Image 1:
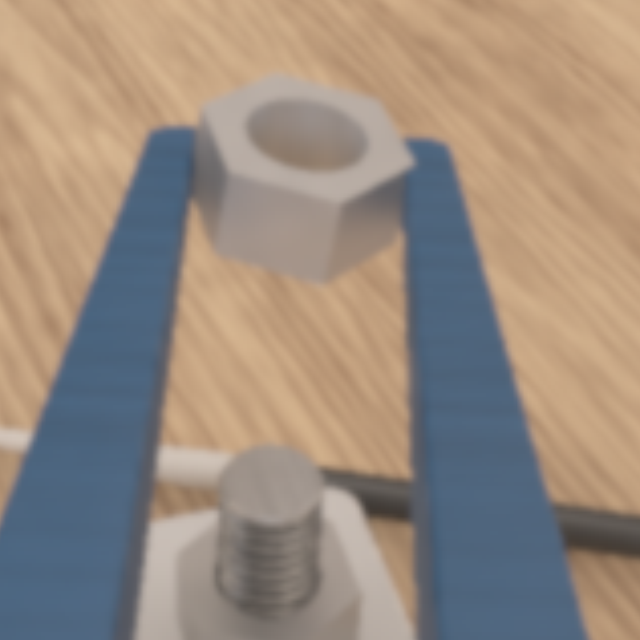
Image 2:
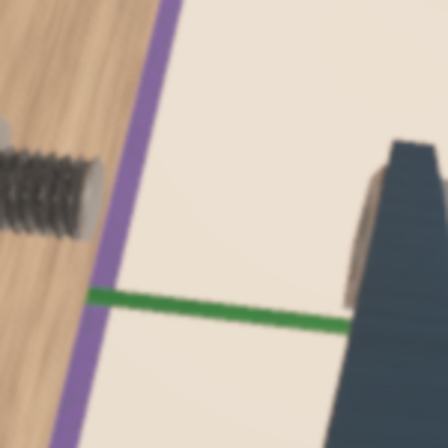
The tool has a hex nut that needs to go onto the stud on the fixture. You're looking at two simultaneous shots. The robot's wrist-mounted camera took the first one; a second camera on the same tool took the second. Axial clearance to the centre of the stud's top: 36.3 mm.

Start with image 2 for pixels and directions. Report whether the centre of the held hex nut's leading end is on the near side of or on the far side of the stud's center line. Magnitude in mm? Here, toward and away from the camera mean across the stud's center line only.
far side, 0.6 mm
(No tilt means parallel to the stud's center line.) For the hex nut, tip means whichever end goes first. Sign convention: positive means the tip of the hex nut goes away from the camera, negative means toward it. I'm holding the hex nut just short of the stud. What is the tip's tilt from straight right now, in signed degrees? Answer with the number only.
-4.6
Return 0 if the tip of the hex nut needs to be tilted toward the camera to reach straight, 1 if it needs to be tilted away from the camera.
1
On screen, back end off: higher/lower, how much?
Lower, 5.7°
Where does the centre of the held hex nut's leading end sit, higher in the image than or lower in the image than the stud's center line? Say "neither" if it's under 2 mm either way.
neither
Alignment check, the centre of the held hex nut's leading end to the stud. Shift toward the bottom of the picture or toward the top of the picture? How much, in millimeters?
up, 0.5 mm
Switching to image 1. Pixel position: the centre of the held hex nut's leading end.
(290, 216)
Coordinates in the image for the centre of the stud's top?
(271, 480)
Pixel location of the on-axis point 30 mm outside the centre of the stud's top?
(280, 266)
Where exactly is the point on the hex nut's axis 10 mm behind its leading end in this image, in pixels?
(306, 135)
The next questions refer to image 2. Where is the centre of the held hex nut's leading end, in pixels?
(361, 237)
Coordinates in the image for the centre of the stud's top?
(95, 200)
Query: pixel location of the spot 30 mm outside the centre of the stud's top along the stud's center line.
(315, 227)
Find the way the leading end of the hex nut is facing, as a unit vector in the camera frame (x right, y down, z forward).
[-0.97, -0.24, -0.09]
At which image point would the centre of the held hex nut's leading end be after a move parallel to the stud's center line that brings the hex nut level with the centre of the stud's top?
(95, 204)
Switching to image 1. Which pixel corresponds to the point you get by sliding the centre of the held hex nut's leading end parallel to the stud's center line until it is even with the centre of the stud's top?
(278, 479)
